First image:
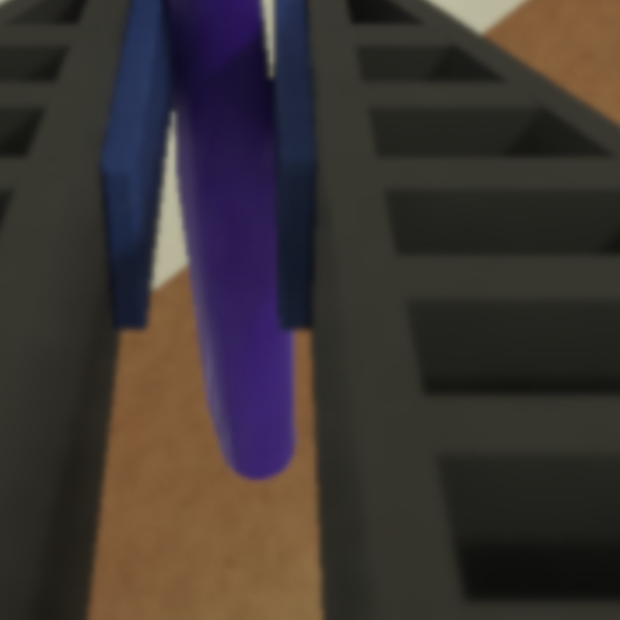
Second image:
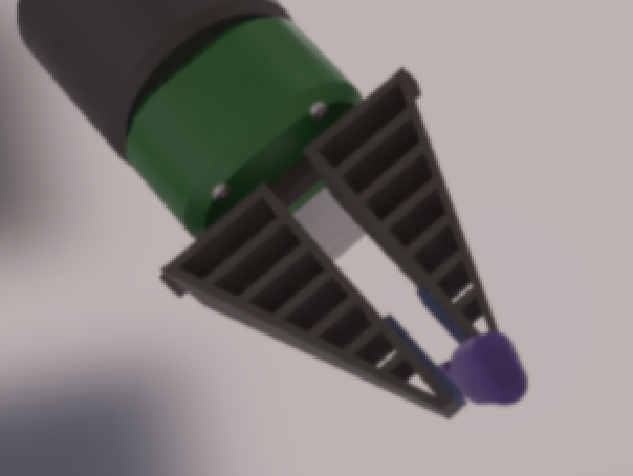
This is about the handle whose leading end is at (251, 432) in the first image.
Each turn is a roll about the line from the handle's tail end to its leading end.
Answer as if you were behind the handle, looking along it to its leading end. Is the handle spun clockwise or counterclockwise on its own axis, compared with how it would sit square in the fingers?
Counterclockwise
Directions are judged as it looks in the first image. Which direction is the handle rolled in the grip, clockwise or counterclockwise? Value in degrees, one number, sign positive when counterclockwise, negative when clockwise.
+17
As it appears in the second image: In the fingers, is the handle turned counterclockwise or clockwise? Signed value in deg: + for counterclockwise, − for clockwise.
-17
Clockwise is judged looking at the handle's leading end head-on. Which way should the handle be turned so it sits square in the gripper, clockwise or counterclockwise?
Counterclockwise
